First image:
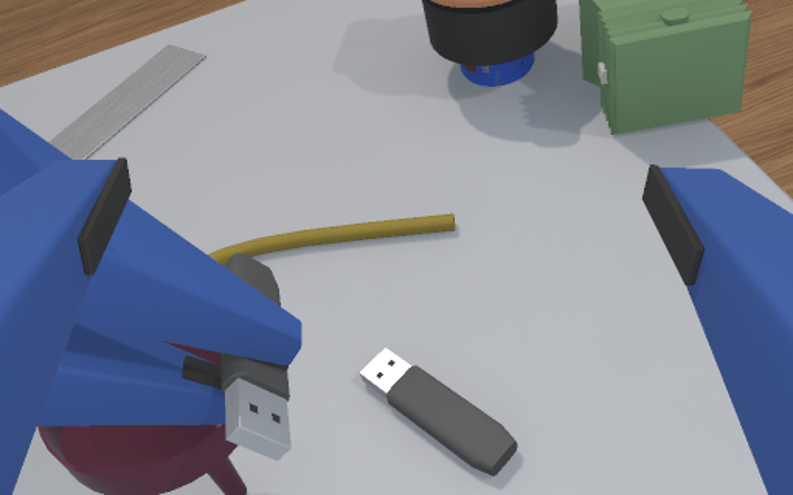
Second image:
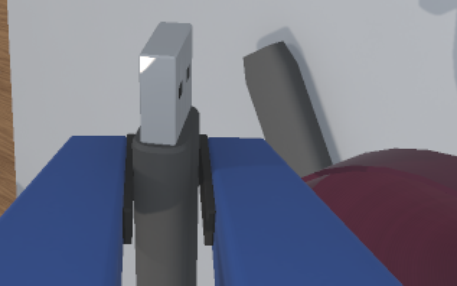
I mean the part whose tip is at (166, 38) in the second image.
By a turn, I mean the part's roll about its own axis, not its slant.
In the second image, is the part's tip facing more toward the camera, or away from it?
toward
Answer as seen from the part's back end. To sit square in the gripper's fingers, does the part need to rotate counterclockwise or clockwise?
clockwise
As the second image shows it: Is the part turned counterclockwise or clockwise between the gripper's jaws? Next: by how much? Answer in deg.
12.4° clockwise
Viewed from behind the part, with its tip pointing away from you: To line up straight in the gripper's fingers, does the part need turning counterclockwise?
no
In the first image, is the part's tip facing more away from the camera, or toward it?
toward
